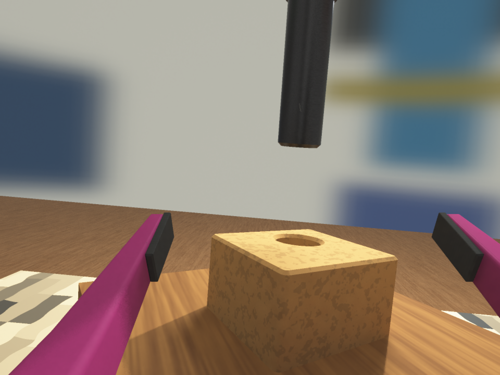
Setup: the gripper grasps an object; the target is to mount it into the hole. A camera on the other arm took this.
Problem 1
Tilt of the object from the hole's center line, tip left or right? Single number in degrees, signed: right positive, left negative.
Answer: 0
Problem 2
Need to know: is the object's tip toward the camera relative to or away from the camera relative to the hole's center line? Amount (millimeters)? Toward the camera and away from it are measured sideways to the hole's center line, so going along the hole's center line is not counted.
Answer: Can't tell exactly from this view: probably between 5.0 mm away and 17.0 mm away. A closer look or another angle would help.
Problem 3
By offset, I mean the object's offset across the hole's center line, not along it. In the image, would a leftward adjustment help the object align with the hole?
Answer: No
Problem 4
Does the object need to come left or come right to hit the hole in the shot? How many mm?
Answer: Right, 4.4 mm
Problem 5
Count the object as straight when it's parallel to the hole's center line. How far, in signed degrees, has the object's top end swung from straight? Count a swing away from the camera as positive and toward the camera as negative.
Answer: -5°
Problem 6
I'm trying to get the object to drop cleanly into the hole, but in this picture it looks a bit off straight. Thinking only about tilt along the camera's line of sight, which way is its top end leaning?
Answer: Toward the camera
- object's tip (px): (298, 146)
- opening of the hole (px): (298, 239)
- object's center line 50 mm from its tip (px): (306, 57)
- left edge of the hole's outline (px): (275, 237)
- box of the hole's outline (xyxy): [275, 234, 321, 245]
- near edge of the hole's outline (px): (298, 244)
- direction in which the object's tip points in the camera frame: [-0.06, 0.98, 0.17]
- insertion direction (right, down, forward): [-0.08, 0.99, 0.08]
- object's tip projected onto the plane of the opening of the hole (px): (291, 234)
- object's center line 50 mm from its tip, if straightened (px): (306, 59)
